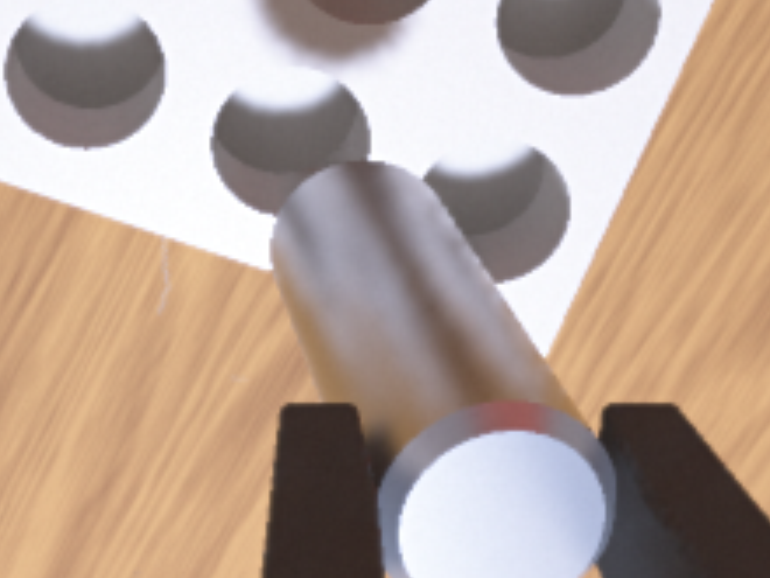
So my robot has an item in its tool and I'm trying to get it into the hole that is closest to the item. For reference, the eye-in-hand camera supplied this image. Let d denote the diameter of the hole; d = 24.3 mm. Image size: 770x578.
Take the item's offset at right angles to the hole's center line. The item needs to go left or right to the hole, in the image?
Left
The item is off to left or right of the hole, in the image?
Right
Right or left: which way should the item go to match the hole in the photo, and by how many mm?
Left, 5.8 mm
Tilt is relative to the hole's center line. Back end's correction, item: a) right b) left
b
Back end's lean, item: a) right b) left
a
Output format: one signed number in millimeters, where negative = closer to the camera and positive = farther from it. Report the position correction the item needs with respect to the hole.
-1.7
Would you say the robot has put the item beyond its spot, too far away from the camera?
Yes
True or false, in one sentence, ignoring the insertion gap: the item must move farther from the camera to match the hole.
False, it must not move farther from the camera.
